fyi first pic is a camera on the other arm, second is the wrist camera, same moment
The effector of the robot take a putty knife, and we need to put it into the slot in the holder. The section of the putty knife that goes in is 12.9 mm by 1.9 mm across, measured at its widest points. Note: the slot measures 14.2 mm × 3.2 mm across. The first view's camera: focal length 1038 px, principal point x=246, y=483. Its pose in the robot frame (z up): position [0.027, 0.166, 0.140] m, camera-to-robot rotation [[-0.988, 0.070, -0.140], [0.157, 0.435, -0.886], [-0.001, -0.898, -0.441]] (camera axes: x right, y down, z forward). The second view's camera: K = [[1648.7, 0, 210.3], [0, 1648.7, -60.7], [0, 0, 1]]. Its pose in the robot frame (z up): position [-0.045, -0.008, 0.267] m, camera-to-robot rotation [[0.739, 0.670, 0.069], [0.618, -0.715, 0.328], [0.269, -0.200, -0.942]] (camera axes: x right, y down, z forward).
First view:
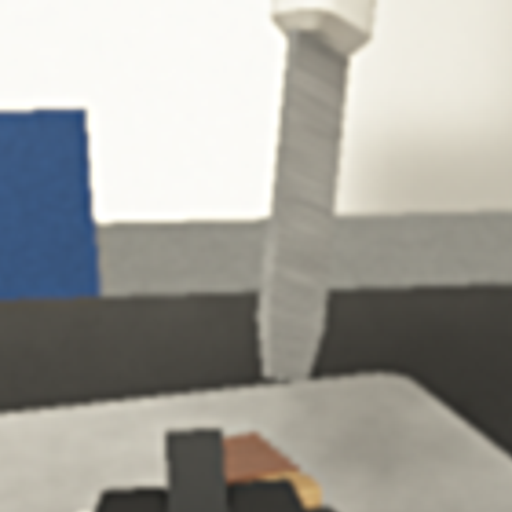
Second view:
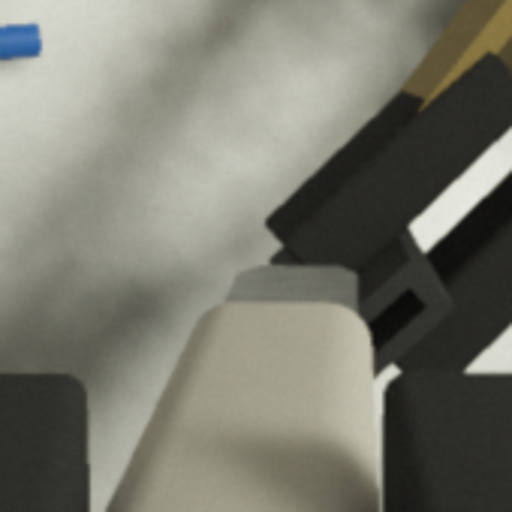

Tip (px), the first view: x=286, y=380
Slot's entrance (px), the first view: x=193, y=430
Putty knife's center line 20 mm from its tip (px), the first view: x=300, y=236
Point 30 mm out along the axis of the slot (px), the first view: x=179, y=213
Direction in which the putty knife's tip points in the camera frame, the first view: [-0.10, 0.99, 0.07]
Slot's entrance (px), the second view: x=373, y=337
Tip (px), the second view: x=299, y=270
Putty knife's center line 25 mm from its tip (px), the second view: x=290, y=312
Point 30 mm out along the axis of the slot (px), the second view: x=409, y=434
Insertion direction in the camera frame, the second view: [-0.02, -0.08, 1.00]
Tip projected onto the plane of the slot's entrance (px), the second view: x=295, y=255
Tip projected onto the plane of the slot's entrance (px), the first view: x=288, y=424
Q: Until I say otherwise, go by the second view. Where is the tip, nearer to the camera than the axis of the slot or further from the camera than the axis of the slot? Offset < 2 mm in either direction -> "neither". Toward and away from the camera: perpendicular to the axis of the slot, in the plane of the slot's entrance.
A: Nearer
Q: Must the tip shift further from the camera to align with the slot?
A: Yes
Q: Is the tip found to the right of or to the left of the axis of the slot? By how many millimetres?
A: 6 mm left
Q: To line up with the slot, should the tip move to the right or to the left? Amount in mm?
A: 6 mm right
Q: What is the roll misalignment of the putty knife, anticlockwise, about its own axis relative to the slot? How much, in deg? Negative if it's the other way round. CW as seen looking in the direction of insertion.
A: -42
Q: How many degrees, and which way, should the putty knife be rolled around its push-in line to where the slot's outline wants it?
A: 42° counterclockwise.
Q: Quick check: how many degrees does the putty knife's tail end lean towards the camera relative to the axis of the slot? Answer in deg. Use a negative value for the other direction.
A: 8
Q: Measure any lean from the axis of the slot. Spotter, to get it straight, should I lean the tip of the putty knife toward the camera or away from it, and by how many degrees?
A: Toward the camera, 8°
